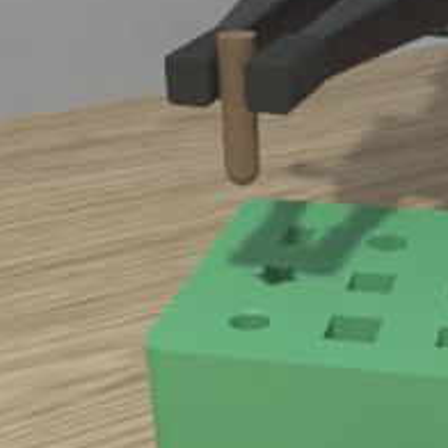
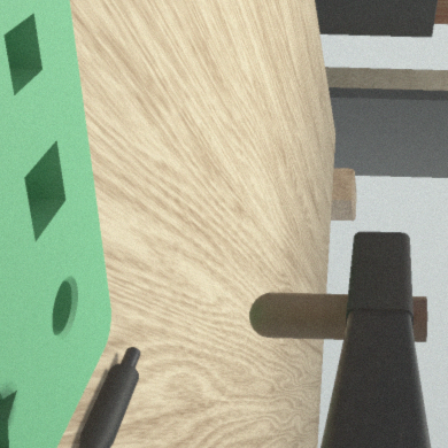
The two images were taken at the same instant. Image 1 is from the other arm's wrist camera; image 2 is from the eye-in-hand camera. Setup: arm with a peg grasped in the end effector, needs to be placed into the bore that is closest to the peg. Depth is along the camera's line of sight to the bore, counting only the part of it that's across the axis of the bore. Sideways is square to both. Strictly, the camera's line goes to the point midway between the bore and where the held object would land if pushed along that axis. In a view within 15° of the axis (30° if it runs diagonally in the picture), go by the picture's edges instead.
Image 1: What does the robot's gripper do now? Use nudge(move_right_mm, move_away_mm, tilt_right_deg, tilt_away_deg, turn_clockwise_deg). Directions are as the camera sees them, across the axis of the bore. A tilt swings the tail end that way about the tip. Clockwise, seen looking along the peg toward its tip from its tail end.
nudge(0.1, -0.2, 0, 0, 0)
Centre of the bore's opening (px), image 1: [250, 319]
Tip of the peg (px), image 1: [243, 184]
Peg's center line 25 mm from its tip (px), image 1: [237, 60]
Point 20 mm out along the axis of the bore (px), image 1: [246, 235]
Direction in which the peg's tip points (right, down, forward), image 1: [0.02, 0.83, 0.55]
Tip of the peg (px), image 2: [249, 314]
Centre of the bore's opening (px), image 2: [65, 307]
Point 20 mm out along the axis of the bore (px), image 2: [184, 311]
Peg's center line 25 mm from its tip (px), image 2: [398, 318]
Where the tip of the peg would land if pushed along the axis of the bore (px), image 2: [65, 309]
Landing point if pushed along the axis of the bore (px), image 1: [249, 319]
